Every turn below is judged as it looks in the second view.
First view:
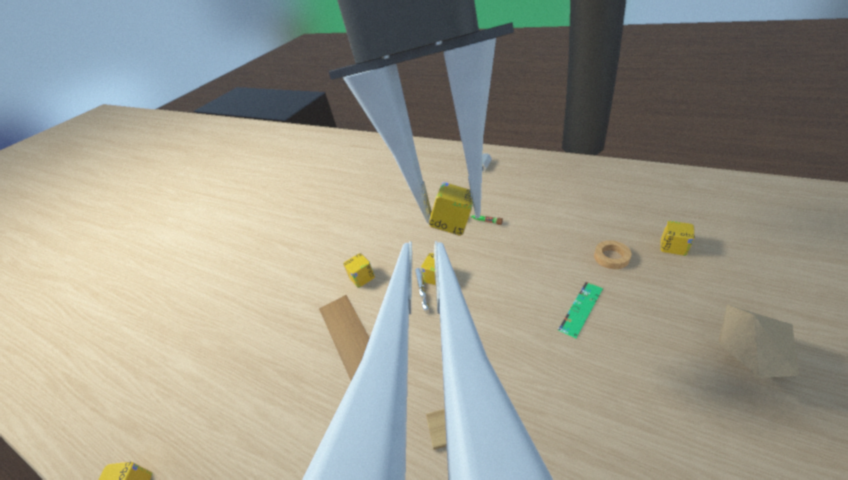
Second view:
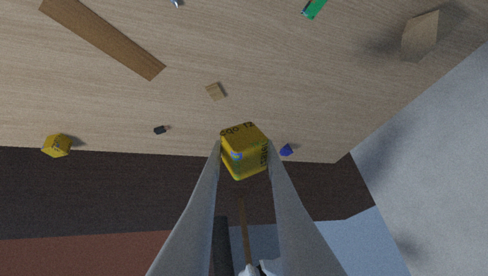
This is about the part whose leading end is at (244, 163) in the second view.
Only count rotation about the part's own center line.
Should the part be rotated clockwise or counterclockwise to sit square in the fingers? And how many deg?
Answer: clockwise, 26.8°

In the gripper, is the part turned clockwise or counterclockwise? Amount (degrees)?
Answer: counterclockwise, 26.8°
